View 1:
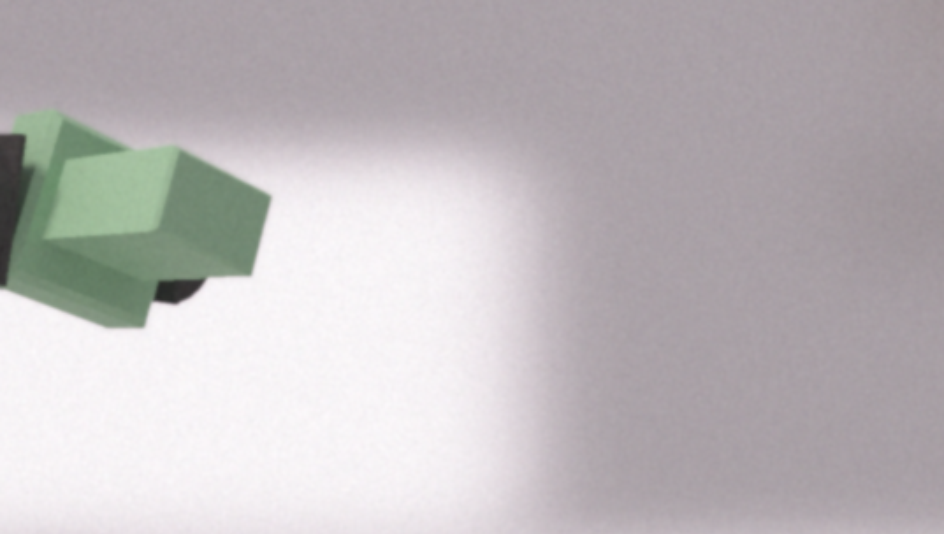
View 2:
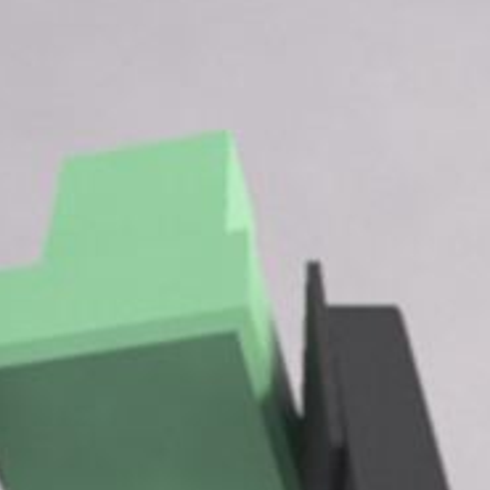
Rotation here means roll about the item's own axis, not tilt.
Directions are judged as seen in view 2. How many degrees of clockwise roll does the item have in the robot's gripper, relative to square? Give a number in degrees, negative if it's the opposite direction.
-13
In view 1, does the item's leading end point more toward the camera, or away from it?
Toward
